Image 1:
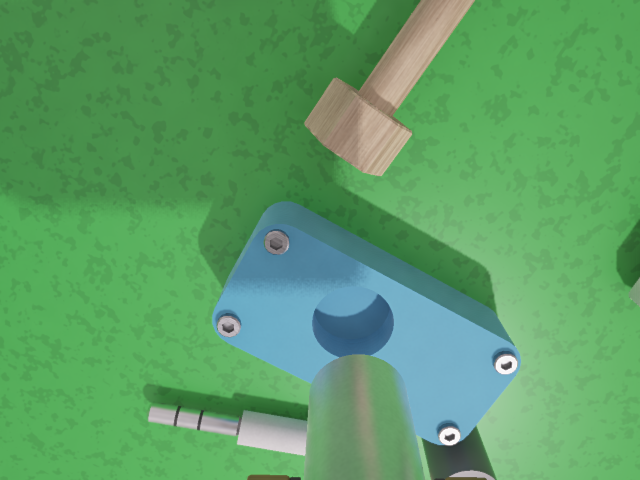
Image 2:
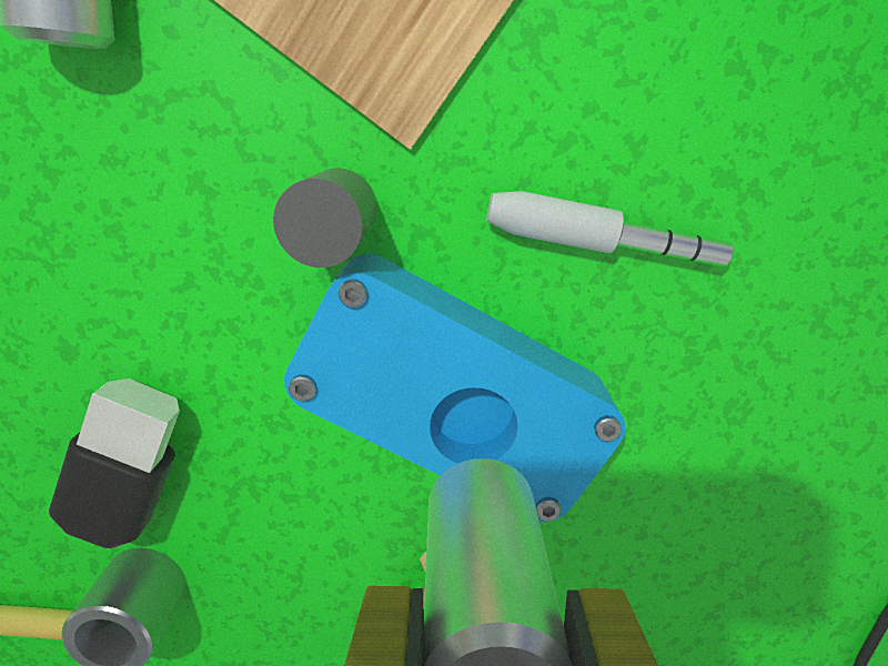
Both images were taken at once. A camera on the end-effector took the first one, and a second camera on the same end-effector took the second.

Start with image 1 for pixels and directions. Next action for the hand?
It's lined up and straight, so guide it straight in.
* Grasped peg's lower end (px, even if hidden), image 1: (357, 391)
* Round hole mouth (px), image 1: (352, 323)
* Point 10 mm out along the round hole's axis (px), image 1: (354, 342)
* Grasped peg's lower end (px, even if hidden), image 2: (480, 498)
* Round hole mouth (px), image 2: (473, 427)
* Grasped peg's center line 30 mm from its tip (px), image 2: (491, 612)
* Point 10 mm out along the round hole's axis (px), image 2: (475, 448)
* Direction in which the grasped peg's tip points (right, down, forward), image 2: [0.00, -0.34, 0.94]
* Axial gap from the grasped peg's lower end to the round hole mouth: 30 mm
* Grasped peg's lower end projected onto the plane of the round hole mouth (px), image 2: (474, 426)
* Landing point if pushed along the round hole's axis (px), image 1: (352, 324)
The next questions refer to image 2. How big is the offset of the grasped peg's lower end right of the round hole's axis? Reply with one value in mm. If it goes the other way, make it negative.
0
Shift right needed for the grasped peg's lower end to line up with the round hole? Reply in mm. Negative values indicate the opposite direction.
0
